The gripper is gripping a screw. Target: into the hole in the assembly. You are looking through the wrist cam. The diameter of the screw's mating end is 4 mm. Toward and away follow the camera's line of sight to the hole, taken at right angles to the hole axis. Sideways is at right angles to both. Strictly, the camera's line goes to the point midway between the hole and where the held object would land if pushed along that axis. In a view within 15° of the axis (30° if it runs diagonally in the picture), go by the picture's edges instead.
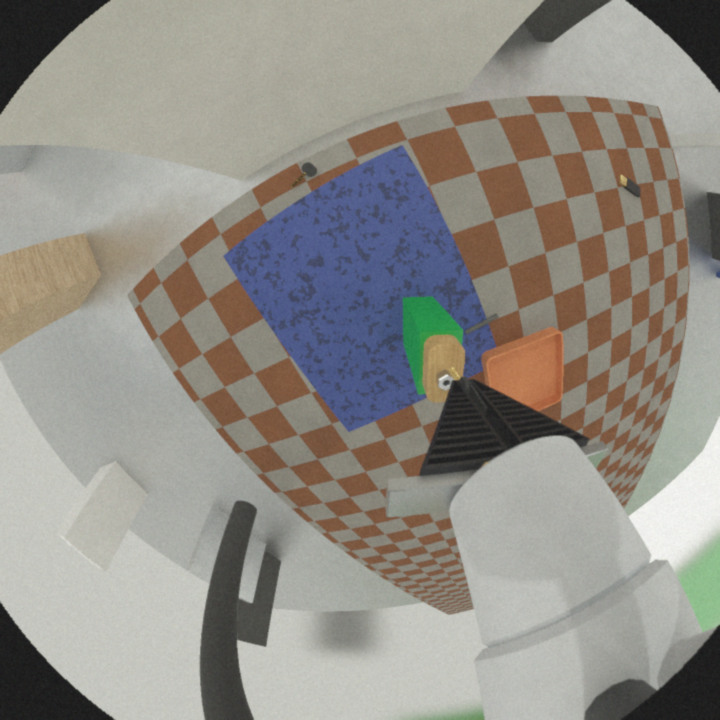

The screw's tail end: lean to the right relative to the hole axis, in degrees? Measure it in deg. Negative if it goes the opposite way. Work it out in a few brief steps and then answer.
Tip at [451, 369]
10 mm back along its center line: [456, 377]
If it were straight, that would be at [455, 377]
The difference has a component of 0.5 px to the right
At about 1.64 px/mm, that's 0.5 / 1.64 = 0.3 mm
Its tail end leans asin(0.3 / 10) = 2° that way, so its tip points to the left
=> 2
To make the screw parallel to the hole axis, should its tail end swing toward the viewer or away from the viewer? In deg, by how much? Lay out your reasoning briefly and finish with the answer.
Tip at [451, 369]
10 mm back along its center line: [456, 377]
If it were straight, that would be at [455, 377]
The difference has a component of 0.3 px away from the viewer
At about 1.34 px/mm, that's 0.3 / 1.34 = 0.2 mm
Its tail end leans asin(0.2 / 10) = 1° that way, so its tip points toward the viewer
=> 1 degree toward
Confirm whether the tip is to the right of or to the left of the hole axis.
Right
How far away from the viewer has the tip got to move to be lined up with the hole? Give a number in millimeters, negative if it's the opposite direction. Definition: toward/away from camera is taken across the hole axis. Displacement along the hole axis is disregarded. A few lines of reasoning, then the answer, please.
Tip at [451, 369], hole at [446, 383]
Gap along the axis ≈ 2.2 mm
Pushed straight in, it lands at [450, 368]
Its miss has a component of 11.5 px toward the viewer
Scale that way ≈ 1.26 px/mm
Offset = 11.5 / 1.26 = 9.1 mm
=> 9.1
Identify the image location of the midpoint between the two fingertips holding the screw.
[461, 387]
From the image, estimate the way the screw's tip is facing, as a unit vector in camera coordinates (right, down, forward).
[-0.04, -0.45, 0.89]
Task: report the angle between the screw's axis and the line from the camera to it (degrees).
35
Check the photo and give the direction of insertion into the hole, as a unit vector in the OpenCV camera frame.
[0.00, -0.44, 0.90]
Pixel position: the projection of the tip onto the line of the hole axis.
[447, 385]
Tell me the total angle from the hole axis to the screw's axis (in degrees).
2
